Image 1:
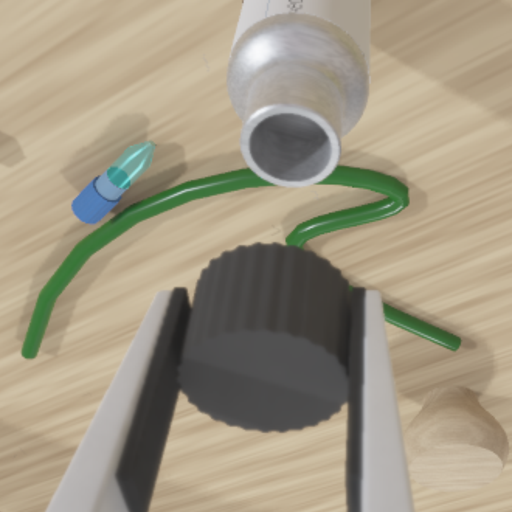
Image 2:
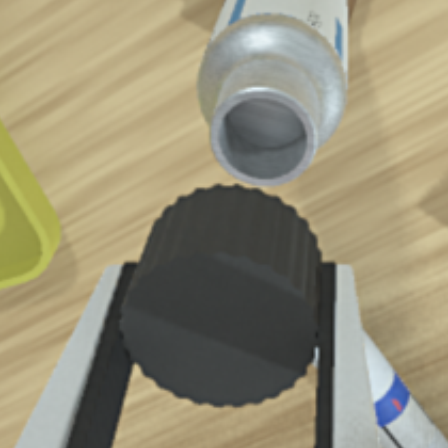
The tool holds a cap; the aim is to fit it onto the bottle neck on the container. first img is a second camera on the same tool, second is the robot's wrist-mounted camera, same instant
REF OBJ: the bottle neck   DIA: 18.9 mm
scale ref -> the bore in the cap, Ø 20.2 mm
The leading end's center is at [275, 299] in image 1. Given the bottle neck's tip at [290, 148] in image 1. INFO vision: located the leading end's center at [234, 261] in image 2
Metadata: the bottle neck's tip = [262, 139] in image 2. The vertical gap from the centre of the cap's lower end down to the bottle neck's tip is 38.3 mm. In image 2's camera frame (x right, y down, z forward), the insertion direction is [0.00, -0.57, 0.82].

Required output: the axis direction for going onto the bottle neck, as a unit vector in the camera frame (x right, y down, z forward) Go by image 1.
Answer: [0.00, -0.74, 0.67]

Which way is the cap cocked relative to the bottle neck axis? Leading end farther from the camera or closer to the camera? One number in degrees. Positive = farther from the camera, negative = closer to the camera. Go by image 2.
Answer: 0.0

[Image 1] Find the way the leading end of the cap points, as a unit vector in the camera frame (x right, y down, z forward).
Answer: [0.00, -0.74, 0.67]

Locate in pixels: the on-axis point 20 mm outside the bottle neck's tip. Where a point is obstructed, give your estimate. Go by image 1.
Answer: [281, 220]

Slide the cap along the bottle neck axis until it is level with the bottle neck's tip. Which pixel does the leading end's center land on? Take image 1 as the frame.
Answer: [293, 148]

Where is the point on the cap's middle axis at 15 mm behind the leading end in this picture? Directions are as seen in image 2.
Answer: [221, 329]

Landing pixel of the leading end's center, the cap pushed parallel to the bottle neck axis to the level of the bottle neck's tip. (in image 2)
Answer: [259, 140]

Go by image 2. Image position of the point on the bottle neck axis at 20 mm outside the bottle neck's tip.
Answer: [252, 195]

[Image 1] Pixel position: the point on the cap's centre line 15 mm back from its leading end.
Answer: [265, 379]
